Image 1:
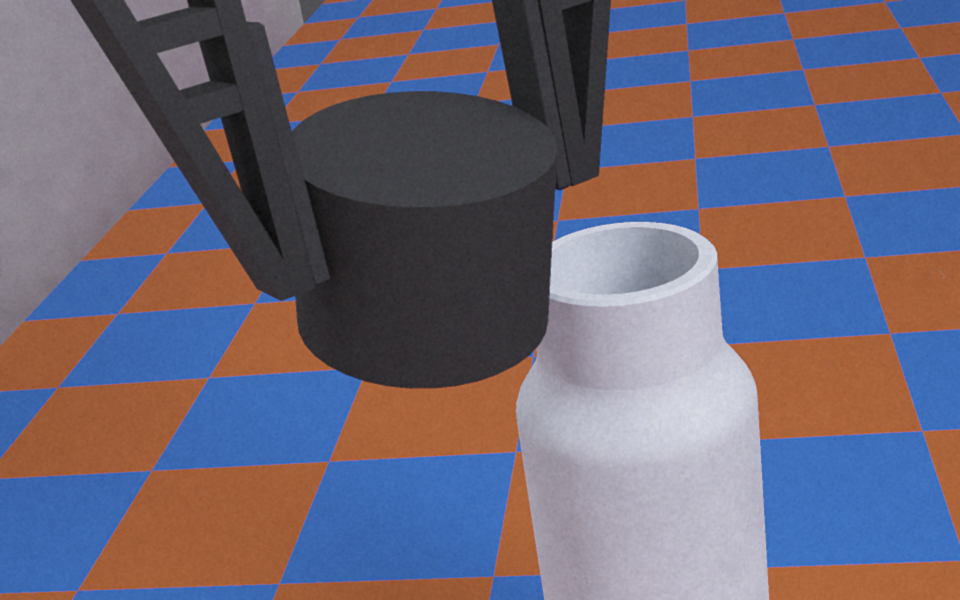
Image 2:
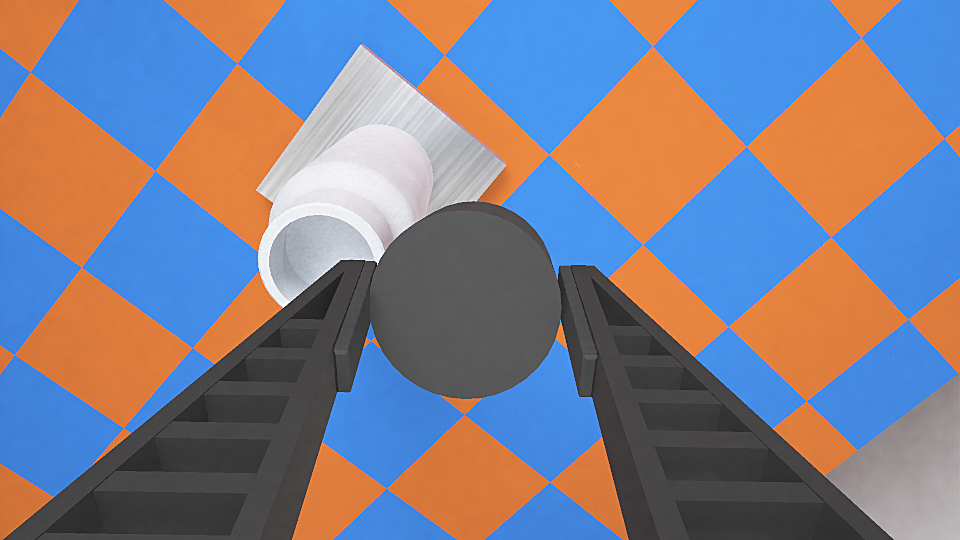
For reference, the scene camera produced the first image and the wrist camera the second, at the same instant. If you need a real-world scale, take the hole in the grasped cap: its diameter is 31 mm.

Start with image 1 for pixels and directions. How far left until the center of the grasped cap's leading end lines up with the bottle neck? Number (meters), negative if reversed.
-0.0302
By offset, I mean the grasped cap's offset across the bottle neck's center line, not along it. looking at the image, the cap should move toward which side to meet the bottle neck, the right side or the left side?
the right side
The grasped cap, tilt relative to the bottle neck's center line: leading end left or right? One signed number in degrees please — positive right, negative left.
-9
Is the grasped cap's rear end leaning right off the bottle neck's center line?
Yes
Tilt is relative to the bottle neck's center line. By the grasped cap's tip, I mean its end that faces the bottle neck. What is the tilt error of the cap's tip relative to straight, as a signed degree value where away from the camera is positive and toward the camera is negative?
+6°
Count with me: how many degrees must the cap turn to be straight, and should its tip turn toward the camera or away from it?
6 degrees, toward the camera.
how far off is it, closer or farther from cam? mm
closer, 17.4 mm
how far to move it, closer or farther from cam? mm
farther, 17.4 mm
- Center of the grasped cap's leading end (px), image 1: (423, 316)
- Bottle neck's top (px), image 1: (620, 259)
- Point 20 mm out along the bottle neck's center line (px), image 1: (607, 137)
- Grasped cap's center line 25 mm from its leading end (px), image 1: (421, 157)
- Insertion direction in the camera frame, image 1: [0.15, 0.89, 0.43]
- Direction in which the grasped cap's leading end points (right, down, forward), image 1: [-0.01, 0.85, 0.53]
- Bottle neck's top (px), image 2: (322, 266)
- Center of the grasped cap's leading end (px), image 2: (474, 280)
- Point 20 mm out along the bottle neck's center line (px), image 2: (300, 299)
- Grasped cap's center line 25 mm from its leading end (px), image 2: (465, 304)
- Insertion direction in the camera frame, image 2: [-0.01, -0.34, 0.94]
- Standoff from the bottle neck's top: 0.0035 m
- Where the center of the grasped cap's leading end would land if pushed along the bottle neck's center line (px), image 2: (474, 275)
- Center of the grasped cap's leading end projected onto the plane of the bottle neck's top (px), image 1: (427, 338)
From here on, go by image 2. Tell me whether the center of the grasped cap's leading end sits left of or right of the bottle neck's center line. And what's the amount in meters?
Right, 0.0336 m
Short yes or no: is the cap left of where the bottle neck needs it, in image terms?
No
